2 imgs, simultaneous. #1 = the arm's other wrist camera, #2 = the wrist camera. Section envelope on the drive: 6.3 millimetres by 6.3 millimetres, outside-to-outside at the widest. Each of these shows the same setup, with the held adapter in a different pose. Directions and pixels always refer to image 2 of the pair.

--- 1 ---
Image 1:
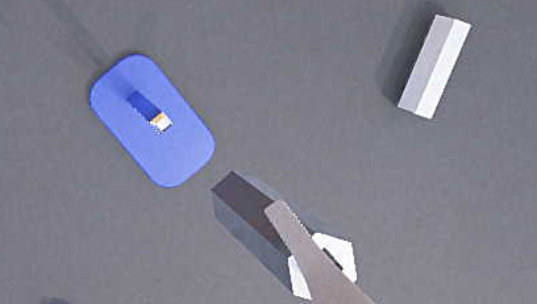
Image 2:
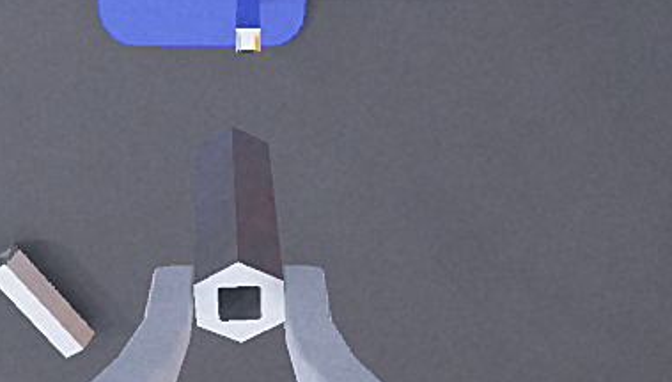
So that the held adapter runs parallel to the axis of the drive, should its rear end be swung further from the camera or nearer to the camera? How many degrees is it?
2° nearer

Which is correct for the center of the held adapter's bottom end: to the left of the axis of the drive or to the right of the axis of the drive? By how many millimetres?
2.7 mm left

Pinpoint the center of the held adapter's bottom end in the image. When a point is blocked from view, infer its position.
(233, 161)

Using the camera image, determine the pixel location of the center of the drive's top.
(247, 42)

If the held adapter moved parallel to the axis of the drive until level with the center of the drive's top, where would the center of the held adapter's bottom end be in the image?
(237, 40)

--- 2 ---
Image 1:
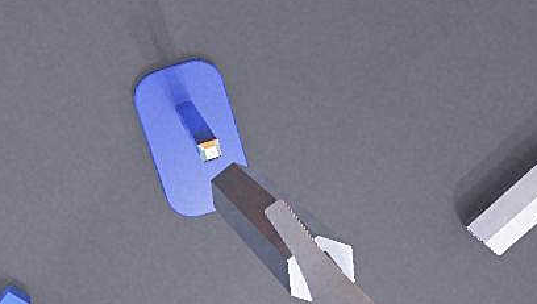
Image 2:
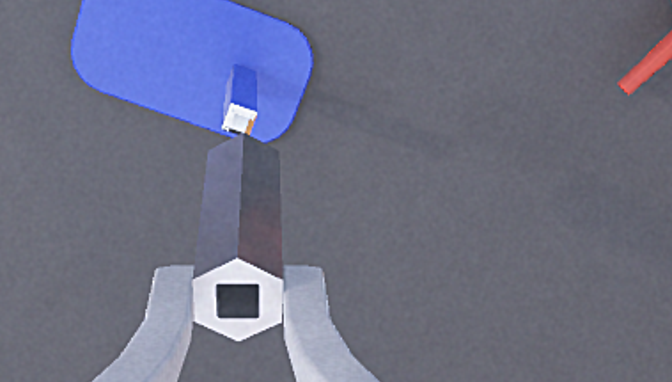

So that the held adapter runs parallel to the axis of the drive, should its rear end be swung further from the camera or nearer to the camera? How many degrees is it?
8° nearer

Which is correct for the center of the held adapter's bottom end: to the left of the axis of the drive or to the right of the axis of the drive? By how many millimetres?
1.2 mm right

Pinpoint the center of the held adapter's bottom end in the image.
(244, 168)

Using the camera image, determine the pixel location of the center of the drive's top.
(239, 123)

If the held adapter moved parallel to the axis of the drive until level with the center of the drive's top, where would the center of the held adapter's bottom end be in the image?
(244, 126)

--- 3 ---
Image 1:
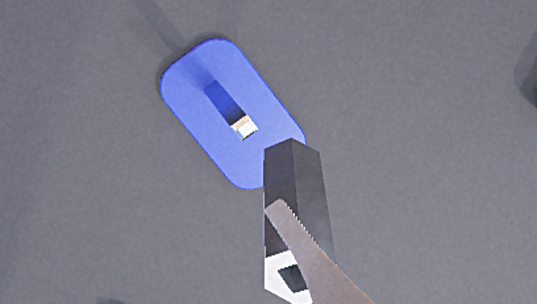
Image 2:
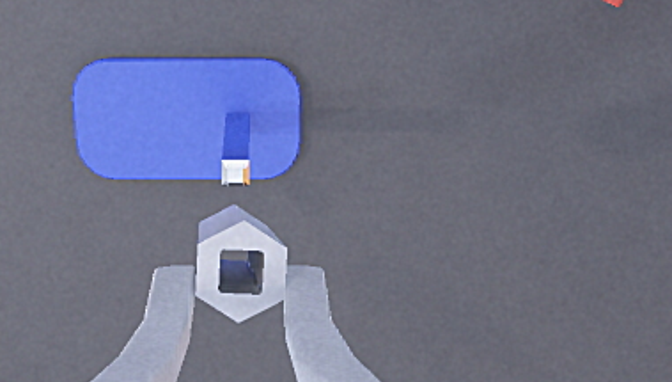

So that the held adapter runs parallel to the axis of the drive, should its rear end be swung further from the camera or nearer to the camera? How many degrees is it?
19° further

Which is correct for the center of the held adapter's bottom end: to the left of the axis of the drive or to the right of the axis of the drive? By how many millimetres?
0.0 mm

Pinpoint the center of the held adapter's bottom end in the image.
(232, 243)

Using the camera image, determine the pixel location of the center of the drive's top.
(235, 175)

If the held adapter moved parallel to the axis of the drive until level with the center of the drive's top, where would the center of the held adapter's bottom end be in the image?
(234, 190)
